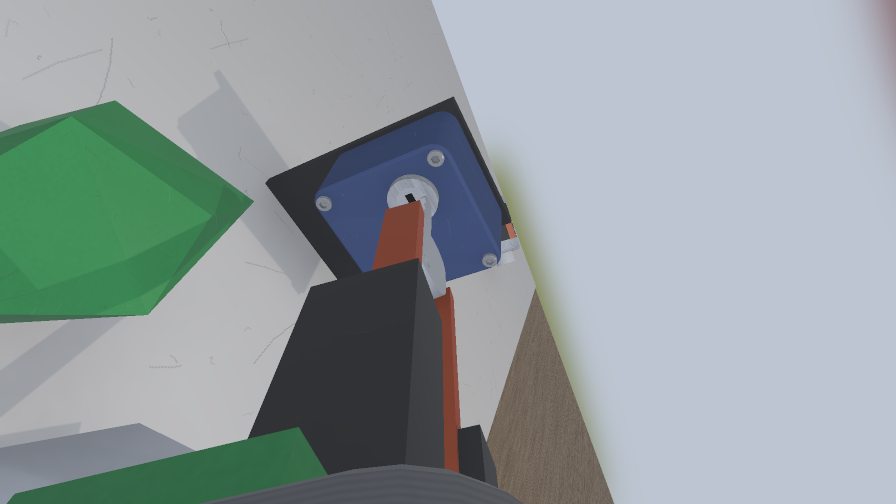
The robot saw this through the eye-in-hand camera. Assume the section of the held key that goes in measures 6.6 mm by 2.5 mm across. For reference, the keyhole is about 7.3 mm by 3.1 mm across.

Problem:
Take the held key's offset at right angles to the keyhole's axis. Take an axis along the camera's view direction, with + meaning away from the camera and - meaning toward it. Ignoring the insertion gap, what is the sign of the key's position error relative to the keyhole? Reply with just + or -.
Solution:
-
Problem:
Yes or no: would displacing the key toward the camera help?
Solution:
No
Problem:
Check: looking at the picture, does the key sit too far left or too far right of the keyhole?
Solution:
Too far right
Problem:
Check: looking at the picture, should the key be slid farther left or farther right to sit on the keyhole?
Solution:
Farther left
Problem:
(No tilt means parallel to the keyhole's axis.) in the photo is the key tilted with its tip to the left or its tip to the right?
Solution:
left
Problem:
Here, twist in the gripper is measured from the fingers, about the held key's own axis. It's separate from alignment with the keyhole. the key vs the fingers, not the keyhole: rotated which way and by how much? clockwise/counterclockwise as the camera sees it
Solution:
counterclockwise, 8.9°
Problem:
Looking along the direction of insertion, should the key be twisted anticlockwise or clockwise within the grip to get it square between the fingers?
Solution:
clockwise
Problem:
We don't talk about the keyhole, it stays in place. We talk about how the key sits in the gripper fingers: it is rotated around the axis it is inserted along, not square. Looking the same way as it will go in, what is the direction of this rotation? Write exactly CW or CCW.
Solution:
CCW
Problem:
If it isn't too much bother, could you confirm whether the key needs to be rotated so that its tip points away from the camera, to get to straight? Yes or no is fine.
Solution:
No
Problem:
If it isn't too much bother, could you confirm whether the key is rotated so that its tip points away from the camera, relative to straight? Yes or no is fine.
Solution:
Yes
